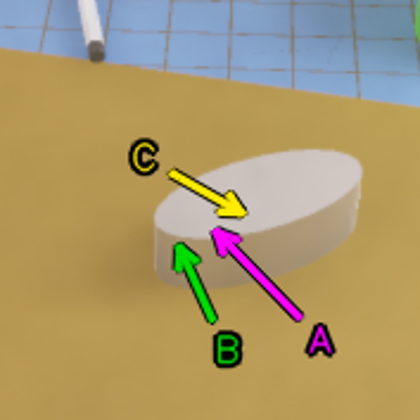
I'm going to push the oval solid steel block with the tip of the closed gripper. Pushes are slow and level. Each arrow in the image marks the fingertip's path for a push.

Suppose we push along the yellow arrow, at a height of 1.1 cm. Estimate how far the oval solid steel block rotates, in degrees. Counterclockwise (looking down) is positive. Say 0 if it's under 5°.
0

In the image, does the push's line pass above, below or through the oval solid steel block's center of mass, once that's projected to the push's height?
Through it

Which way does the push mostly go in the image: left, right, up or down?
right

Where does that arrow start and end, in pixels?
From (172, 173) to (241, 212)
